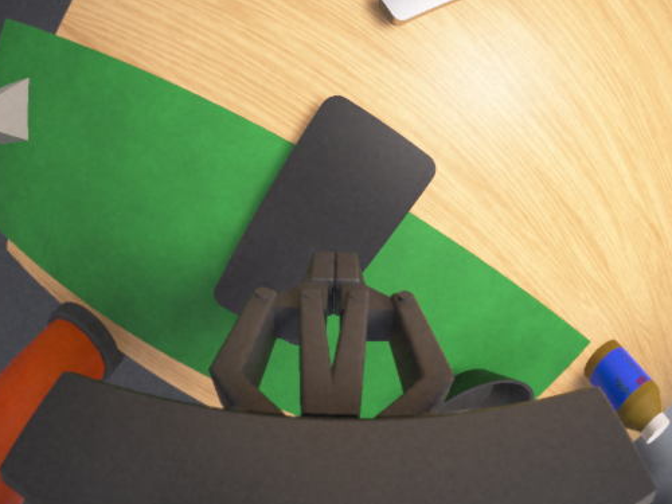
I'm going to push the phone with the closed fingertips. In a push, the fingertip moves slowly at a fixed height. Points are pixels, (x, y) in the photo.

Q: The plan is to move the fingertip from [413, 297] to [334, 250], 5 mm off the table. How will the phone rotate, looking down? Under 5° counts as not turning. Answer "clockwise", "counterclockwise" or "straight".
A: straight
